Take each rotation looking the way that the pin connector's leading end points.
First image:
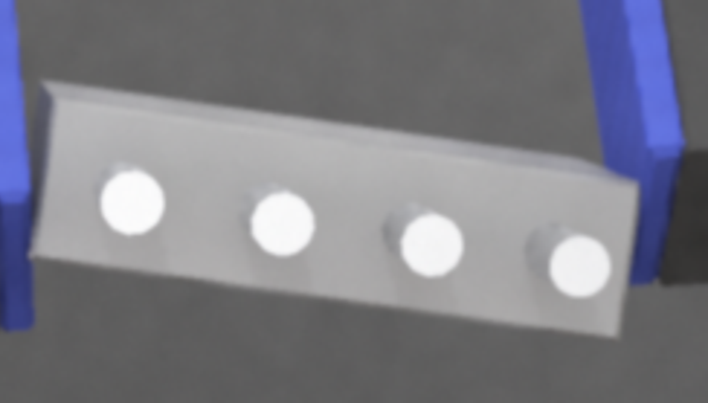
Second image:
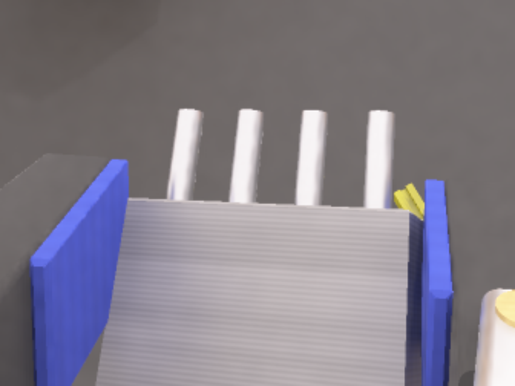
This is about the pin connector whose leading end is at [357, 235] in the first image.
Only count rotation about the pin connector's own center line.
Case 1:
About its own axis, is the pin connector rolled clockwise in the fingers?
no
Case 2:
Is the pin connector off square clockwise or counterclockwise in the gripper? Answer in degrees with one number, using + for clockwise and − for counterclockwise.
-12
